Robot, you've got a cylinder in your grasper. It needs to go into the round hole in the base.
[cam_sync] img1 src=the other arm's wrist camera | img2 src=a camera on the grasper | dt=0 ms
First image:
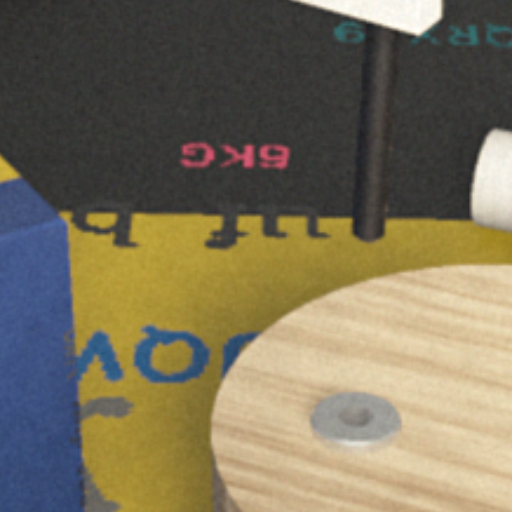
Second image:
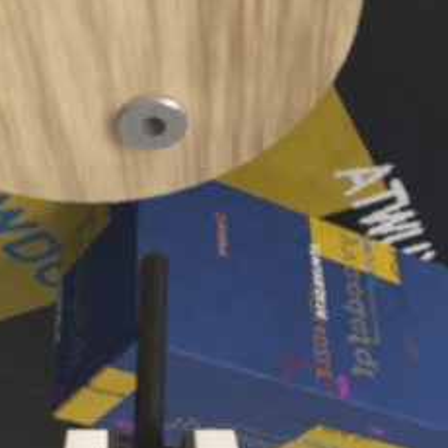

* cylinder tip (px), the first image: (367, 237)
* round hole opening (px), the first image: (355, 416)
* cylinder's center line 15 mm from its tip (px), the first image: (375, 133)
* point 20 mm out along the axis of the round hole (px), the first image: (359, 294)
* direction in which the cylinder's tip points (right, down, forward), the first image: [-0.10, 0.79, 0.61]
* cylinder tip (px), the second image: (154, 257)
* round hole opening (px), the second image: (153, 126)
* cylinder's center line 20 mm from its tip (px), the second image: (150, 364)
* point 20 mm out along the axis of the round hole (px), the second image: (153, 216)
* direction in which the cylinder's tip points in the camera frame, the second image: [0.07, -0.86, 0.50]
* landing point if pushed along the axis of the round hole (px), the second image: (153, 122)
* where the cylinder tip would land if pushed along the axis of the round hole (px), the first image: (362, 418)
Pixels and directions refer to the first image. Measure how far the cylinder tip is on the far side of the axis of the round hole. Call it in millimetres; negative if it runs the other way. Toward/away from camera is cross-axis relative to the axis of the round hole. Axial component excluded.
-0.5
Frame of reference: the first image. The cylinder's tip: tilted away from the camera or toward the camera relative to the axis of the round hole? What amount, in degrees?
toward, 1.2°
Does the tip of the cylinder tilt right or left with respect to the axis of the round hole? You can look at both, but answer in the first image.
left
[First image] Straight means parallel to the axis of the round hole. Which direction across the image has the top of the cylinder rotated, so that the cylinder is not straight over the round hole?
Right
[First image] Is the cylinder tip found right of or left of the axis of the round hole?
right
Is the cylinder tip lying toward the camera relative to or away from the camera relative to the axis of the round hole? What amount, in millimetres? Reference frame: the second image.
toward, 1.0 mm
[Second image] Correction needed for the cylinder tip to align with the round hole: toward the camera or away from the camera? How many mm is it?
away, 1.0 mm
